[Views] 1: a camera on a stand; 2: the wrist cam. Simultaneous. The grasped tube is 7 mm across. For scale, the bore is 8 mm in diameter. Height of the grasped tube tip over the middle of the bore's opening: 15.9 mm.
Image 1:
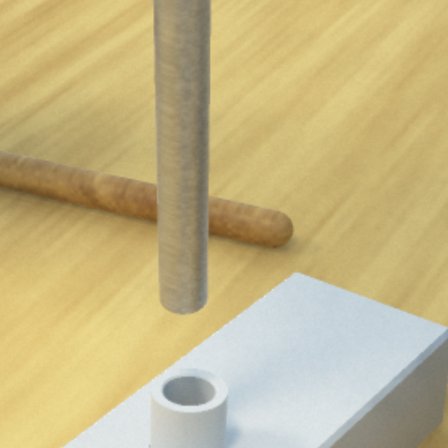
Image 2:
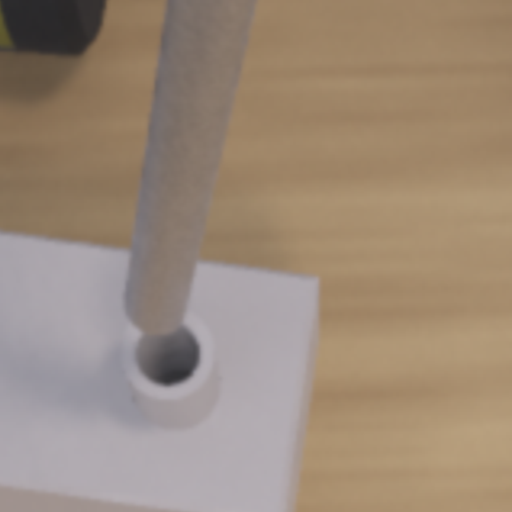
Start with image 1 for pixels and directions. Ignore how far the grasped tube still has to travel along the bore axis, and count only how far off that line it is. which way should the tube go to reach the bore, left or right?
right

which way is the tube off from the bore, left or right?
left

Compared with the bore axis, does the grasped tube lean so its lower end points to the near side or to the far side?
Far side

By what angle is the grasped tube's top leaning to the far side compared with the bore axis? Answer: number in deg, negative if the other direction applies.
-13

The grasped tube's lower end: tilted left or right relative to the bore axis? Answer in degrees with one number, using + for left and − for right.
-1

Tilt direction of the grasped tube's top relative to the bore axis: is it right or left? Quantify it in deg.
1 deg left
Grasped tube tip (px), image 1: (183, 297)
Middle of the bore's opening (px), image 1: (189, 389)
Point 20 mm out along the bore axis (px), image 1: (192, 274)
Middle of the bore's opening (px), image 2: (167, 352)
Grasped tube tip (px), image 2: (154, 305)
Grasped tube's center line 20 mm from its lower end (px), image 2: (174, 201)
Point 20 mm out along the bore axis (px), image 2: (148, 277)
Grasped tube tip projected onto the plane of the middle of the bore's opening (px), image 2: (169, 362)
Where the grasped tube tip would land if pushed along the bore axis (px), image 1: (181, 388)
